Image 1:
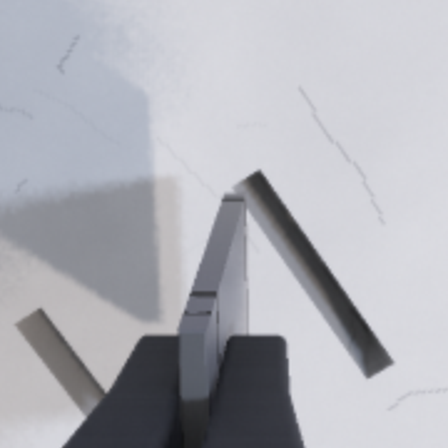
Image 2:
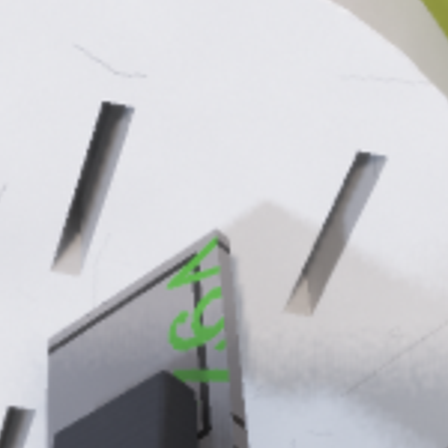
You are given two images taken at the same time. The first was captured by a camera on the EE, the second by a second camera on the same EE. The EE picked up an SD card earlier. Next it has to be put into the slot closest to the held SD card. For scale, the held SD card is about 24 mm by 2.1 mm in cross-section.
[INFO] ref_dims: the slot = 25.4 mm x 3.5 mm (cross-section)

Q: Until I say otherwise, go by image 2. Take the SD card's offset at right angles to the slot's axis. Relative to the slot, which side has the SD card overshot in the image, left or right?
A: Right

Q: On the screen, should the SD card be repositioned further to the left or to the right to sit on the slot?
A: It should be repositioned further to the left.

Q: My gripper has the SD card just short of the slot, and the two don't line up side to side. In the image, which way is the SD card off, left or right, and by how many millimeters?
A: Right, 4.8 mm

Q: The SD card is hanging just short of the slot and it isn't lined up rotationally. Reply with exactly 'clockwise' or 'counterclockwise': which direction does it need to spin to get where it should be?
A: counterclockwise

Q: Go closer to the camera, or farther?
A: Closer.

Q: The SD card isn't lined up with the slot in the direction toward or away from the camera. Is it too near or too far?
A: Too far

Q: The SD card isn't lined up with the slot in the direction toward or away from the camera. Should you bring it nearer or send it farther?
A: Nearer
